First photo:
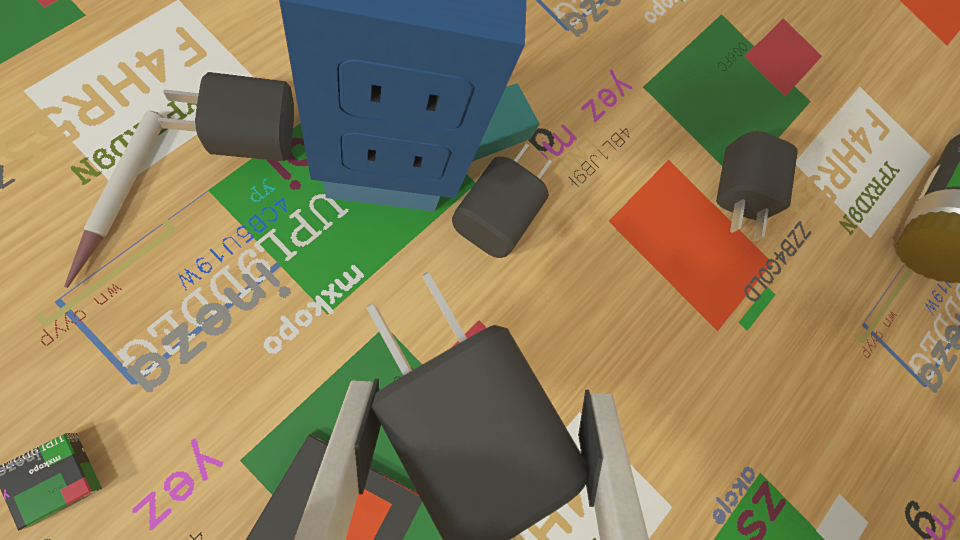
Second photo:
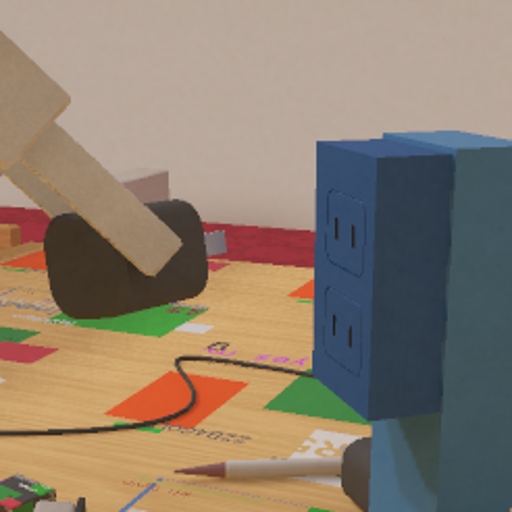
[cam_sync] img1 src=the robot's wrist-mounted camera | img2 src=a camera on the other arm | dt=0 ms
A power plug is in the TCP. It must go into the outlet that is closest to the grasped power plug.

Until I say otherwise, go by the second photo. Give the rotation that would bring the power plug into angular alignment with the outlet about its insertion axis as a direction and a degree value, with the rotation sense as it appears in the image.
clockwise 12 deg
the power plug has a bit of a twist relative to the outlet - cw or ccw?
ccw
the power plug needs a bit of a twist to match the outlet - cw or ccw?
cw
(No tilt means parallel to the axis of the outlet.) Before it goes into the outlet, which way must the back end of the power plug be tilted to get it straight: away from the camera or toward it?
The back end must be tilted 33° away from the camera.
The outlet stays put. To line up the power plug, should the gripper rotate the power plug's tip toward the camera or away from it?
Rotate the tip 33° toward the camera.
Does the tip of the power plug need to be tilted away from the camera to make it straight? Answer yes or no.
no
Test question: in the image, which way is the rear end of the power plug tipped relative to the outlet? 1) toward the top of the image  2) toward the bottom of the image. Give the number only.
2
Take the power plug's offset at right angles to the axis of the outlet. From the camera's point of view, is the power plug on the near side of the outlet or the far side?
The near side.
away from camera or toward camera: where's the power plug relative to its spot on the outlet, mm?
toward camera, 2.6 mm
